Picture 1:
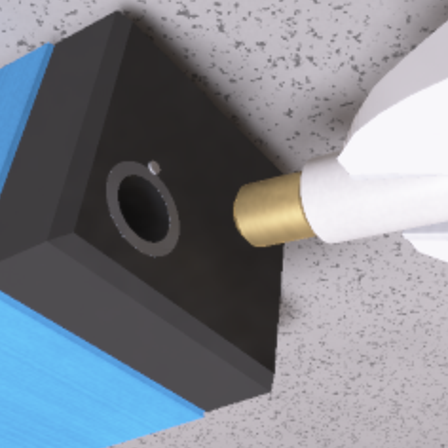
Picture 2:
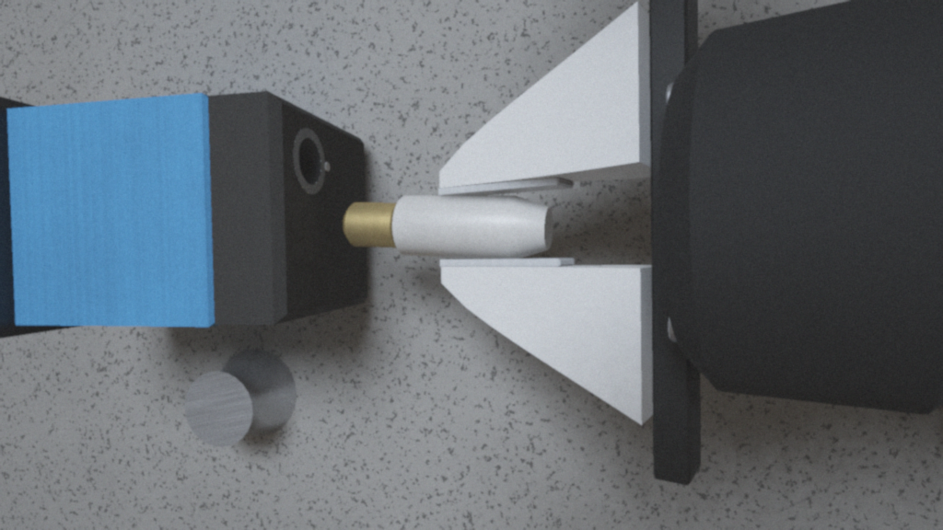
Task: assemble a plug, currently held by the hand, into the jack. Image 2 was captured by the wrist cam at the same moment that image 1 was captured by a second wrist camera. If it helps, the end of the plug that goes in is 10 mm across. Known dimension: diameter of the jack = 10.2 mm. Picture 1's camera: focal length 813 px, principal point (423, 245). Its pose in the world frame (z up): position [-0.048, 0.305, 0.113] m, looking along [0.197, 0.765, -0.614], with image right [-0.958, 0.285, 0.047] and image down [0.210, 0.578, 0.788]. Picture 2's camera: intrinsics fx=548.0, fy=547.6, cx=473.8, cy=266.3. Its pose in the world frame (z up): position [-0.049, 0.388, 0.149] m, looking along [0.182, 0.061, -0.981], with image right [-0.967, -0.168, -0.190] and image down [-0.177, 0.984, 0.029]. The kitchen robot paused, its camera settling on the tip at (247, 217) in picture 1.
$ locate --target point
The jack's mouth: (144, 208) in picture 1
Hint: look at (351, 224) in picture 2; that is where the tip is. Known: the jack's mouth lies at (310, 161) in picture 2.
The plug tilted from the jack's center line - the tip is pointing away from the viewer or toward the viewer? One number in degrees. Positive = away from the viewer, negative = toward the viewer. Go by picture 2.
9
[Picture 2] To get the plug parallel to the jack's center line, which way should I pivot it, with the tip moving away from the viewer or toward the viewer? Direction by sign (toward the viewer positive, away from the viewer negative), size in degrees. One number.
9
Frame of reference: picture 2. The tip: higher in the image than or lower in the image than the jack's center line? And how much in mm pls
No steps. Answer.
lower, 14 mm
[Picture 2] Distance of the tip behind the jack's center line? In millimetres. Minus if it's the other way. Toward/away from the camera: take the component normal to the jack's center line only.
4
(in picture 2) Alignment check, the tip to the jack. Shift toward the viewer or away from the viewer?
toward
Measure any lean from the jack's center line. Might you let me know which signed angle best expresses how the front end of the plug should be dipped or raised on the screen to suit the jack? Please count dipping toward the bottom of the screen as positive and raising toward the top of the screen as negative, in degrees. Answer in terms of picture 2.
+2°
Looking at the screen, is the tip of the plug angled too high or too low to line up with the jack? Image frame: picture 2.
Too high
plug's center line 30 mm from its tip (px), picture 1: (422, 178)
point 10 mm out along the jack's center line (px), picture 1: (200, 184)
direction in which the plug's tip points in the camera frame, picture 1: [-0.91, 0.17, 0.39]
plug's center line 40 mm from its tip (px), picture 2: (521, 228)
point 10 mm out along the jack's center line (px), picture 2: (352, 159)
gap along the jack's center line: 7 mm
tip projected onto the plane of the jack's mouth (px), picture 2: (323, 225)
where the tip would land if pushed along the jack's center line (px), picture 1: (211, 231)
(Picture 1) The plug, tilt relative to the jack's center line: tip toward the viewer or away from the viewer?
away
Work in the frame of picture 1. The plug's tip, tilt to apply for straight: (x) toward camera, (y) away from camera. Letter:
x
